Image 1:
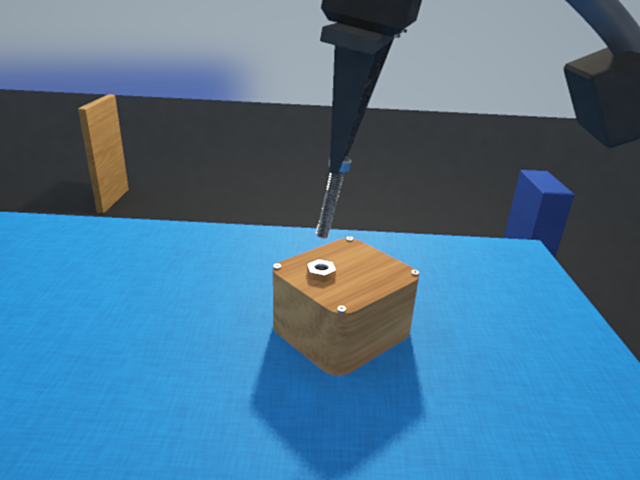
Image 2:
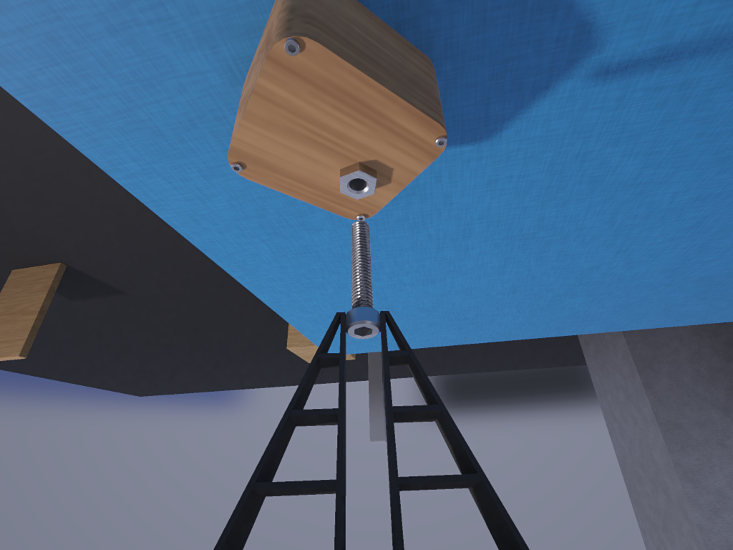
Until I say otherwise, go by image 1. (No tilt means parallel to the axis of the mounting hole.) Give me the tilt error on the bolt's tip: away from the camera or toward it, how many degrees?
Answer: Away from the camera, 3°

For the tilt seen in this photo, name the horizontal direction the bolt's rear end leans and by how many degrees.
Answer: Right, 9°
